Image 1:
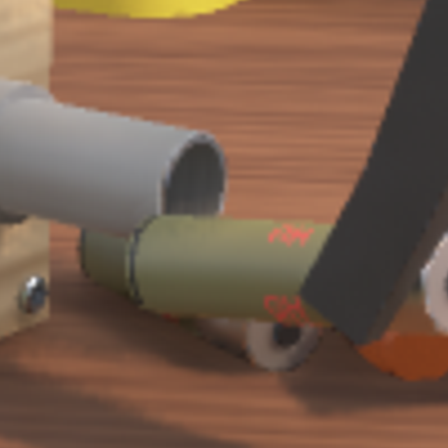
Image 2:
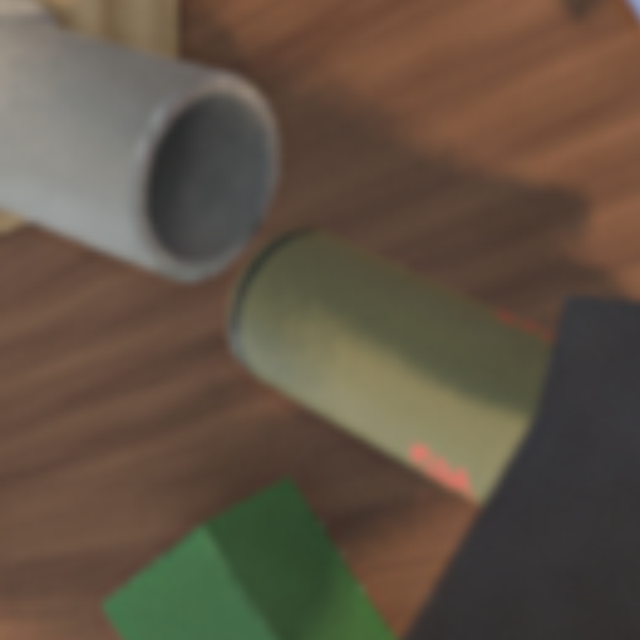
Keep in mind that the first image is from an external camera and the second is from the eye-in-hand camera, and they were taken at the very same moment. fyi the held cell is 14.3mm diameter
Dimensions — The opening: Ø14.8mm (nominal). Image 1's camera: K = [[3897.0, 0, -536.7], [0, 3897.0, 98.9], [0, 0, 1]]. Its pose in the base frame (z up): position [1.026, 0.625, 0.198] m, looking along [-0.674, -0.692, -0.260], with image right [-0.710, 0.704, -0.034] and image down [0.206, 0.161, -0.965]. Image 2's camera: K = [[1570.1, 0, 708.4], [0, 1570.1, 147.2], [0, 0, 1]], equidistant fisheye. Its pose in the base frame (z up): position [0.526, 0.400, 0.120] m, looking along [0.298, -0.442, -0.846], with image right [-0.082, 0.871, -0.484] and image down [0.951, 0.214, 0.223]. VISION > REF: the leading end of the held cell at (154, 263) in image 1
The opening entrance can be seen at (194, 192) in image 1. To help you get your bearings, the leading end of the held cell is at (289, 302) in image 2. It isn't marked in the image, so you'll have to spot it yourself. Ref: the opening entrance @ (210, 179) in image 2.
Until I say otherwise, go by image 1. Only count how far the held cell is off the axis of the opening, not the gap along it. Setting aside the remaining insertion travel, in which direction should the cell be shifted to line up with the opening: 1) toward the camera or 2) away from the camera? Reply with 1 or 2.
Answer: 2
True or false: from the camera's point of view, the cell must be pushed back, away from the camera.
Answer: True
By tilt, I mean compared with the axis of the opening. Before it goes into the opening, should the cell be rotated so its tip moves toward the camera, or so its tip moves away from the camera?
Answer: It should be rotated so its tip moves toward the camera.
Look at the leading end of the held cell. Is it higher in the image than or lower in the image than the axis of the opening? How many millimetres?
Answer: 11.4 mm lower
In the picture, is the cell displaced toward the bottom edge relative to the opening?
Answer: Yes
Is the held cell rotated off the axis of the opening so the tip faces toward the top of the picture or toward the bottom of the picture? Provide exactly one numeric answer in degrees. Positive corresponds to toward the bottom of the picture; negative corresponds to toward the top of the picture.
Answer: 7
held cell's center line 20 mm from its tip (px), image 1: (269, 271)
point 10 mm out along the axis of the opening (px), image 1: (252, 204)
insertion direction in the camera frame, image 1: [-0.70, -0.16, 0.69]
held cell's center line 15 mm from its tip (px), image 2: (402, 361)
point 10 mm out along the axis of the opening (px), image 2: (296, 207)
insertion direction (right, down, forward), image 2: [-0.87, -0.21, 0.44]
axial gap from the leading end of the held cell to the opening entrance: 2.1 mm
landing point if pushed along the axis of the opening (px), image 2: (272, 296)
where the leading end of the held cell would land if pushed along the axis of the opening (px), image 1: (141, 260)
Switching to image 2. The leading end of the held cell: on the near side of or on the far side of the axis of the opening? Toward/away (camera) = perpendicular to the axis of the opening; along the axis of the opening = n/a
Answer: far side
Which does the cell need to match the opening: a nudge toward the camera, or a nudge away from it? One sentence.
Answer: It needs a nudge toward the camera.
